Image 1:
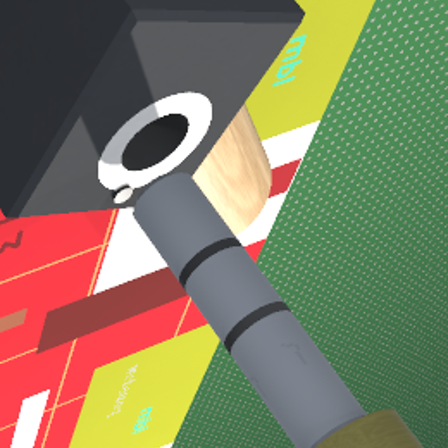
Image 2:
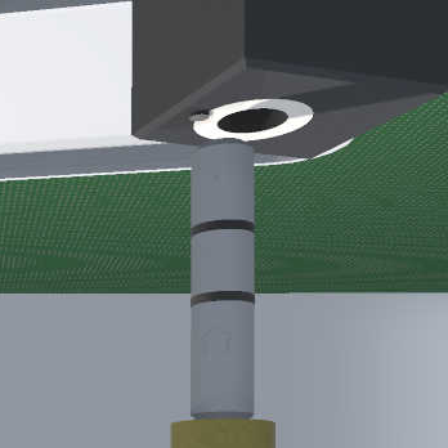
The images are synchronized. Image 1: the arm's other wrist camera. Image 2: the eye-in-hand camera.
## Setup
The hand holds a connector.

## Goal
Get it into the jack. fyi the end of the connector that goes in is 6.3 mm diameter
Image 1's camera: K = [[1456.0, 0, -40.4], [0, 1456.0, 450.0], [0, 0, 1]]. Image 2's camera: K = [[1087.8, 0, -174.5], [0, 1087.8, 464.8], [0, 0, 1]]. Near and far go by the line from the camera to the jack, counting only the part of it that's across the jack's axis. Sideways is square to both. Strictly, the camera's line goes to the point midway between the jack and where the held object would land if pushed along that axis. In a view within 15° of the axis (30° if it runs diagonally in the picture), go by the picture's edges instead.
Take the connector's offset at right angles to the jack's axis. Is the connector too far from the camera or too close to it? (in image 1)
Too far from the camera, by 2.3 mm.
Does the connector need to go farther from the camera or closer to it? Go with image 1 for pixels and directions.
Closer to the camera, by 2.3 mm.
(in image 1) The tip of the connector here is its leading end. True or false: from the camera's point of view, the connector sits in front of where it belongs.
False
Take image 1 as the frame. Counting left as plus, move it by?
-2.3 mm
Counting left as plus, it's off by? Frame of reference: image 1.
2.3 mm
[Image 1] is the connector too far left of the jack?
yes
